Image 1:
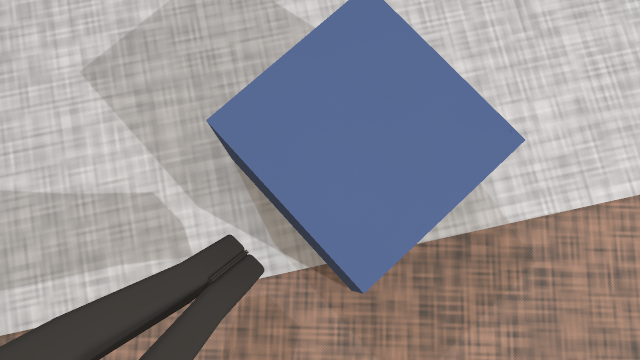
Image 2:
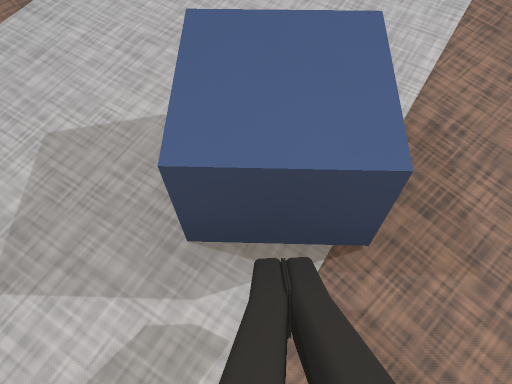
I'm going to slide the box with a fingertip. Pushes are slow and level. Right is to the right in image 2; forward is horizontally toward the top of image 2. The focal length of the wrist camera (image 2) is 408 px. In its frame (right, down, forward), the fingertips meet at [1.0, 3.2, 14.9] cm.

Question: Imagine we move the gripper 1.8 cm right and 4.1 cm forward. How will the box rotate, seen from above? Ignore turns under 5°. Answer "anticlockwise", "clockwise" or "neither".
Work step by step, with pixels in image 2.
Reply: The push goes from [283, 280] to [322, 183].
In image 2, it goes mostly up.
The center of mass is at [280, 131].
The push's line passes right of the center of mass.
Pushing up, right of the center of mass, turns it counterclockwise.
Answer: anticlockwise
